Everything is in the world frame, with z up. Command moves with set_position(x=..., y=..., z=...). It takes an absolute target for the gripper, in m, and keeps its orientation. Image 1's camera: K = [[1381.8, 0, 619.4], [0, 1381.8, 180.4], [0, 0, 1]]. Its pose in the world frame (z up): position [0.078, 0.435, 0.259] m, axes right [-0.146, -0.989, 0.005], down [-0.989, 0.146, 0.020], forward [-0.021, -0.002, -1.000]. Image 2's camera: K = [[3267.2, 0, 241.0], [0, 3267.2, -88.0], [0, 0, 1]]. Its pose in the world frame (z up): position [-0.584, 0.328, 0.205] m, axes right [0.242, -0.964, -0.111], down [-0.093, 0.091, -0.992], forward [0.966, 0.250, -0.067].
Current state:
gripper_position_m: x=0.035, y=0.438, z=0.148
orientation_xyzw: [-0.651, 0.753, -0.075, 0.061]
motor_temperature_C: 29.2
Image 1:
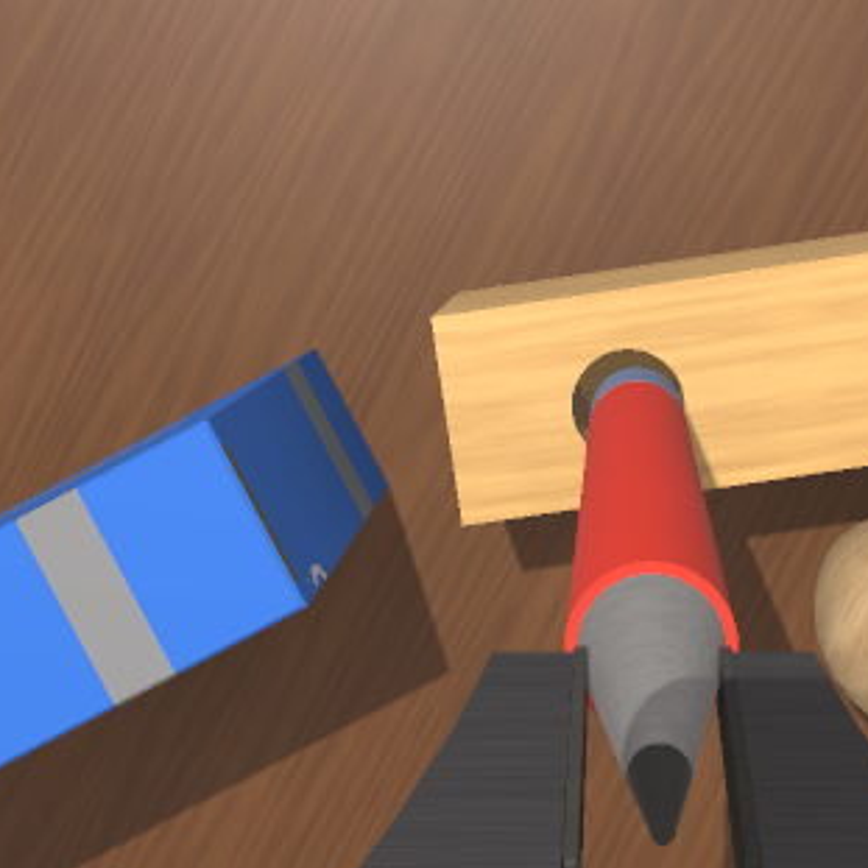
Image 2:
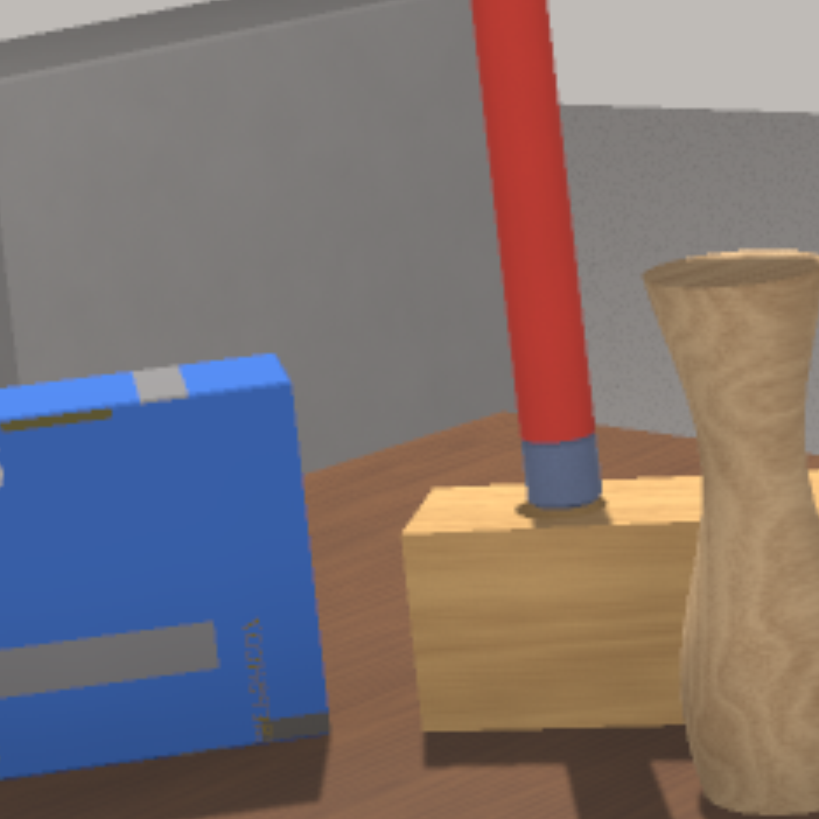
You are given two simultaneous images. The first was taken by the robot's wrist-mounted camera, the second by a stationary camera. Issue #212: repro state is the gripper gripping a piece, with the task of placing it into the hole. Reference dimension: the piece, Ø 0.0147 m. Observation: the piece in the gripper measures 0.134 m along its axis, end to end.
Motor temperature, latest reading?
29.2 C
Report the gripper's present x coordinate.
0.035
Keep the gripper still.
set_position(x=0.035, y=0.438, z=0.148)
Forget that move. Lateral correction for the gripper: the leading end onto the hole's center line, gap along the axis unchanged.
set_position(x=0.036, y=0.439, z=0.148)
